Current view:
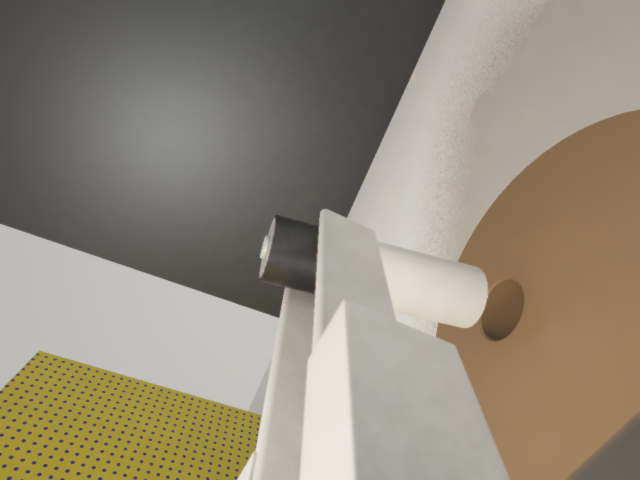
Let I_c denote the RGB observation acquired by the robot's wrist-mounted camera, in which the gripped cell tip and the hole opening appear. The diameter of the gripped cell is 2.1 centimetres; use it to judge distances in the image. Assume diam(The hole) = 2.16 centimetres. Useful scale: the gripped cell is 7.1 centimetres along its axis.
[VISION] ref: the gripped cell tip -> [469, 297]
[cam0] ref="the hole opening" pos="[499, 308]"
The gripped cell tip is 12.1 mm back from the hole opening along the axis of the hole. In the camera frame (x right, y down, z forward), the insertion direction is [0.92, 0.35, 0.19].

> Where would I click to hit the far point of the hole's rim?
[482, 302]
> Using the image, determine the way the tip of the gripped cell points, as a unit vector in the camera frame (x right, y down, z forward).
[0.95, 0.24, 0.19]
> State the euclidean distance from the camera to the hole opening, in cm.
16.2 cm
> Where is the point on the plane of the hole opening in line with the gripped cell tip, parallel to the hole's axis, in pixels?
[499, 308]
